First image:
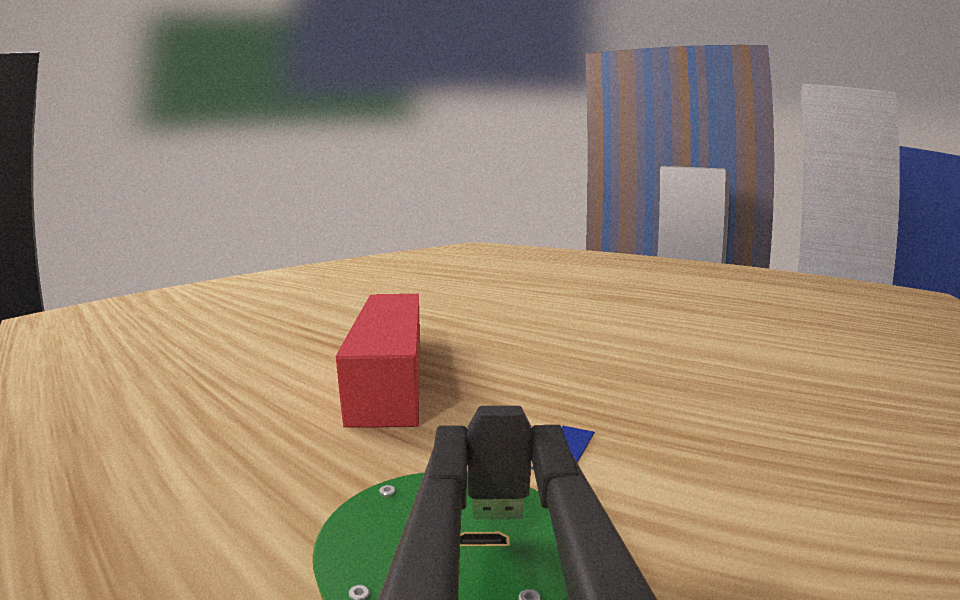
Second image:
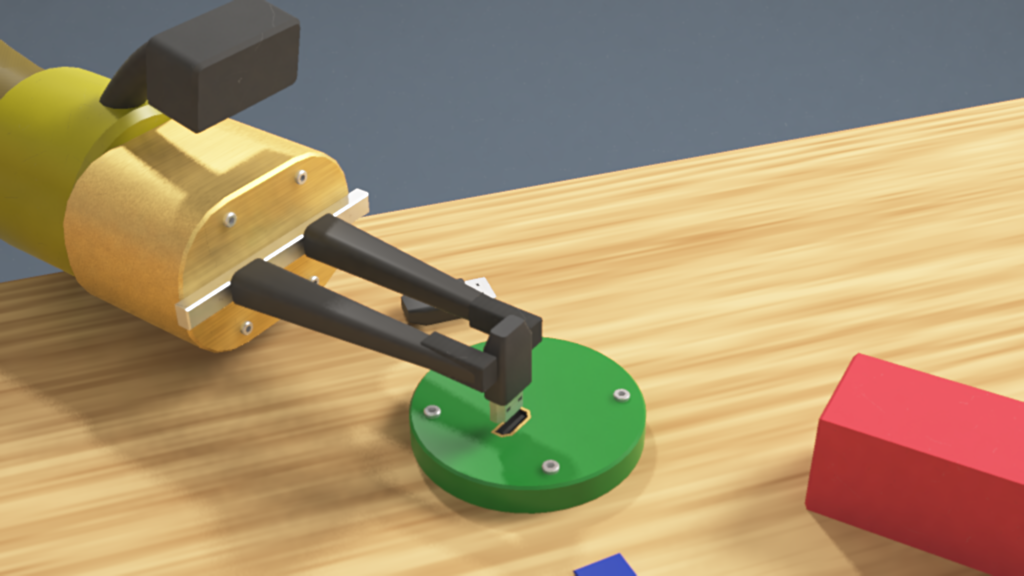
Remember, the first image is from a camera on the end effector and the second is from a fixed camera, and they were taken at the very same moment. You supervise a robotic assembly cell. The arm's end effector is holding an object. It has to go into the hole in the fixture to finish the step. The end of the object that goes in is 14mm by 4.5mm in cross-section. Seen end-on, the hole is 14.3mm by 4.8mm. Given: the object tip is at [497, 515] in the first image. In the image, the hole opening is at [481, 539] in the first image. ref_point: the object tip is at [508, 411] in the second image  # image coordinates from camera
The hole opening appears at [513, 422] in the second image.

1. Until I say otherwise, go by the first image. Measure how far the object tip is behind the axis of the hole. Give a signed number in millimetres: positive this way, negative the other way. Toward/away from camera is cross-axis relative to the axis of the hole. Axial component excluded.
1

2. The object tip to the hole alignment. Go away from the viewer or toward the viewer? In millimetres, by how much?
Toward, 1 mm

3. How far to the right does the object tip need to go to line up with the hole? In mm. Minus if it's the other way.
-4

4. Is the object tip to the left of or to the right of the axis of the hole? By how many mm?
Right, 4 mm

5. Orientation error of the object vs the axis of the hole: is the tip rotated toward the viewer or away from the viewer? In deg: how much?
0°

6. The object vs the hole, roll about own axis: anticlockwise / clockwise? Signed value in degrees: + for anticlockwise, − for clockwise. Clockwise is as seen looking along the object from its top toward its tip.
0
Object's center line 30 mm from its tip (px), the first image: [500, 424]
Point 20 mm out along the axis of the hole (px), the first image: [482, 485]
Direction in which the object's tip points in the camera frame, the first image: [0.00, 0.98, 0.21]
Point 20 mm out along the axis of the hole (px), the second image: [512, 374]
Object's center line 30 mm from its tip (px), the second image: [507, 336]
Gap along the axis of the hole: 8 mm
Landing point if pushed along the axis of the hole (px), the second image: [508, 431]
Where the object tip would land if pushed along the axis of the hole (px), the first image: [496, 536]

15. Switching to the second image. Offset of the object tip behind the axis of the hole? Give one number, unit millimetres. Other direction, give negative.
-4
